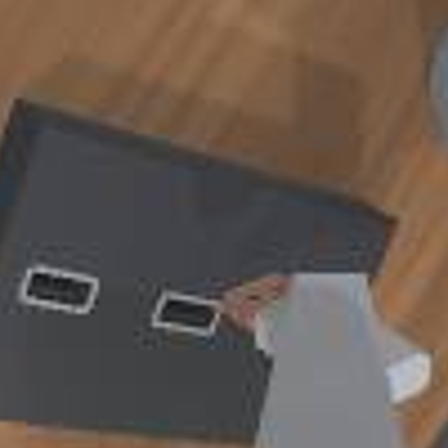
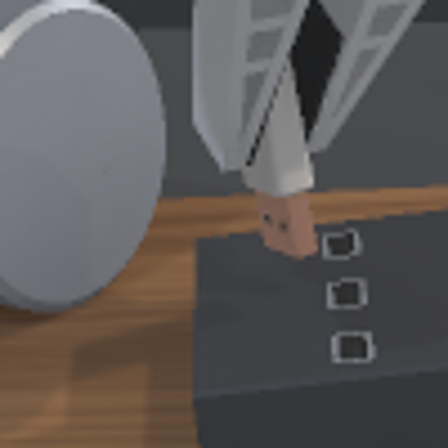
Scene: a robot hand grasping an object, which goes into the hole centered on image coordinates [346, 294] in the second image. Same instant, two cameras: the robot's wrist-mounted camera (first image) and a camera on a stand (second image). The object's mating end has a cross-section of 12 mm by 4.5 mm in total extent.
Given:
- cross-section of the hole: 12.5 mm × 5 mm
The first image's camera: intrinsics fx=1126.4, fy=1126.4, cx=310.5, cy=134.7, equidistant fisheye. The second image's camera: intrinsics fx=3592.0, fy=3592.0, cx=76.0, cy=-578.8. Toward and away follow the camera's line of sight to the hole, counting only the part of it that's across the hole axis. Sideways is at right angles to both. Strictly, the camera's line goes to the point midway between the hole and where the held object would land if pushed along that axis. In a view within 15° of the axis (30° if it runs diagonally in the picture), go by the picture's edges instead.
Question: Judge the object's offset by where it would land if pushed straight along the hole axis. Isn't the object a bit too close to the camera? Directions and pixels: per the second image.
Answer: No

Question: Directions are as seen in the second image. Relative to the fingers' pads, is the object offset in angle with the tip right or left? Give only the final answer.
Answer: right

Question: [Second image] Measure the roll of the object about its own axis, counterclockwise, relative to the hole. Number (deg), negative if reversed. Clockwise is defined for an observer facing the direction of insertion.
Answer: +30
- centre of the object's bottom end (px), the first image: (250, 292)
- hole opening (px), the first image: (188, 314)
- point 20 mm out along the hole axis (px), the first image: (243, 362)
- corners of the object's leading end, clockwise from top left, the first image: (222, 292), (276, 271), (278, 292), (224, 313)
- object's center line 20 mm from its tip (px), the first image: (314, 333)
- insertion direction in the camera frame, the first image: [-0.57, -0.30, 0.77]
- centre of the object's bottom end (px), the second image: (291, 249)
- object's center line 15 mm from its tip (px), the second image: (276, 170)
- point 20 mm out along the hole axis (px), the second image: (332, 186)
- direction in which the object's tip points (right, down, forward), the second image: [0.19, 0.98, 0.08]
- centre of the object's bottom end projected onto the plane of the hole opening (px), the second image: (296, 288)
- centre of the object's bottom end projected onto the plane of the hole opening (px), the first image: (230, 276)
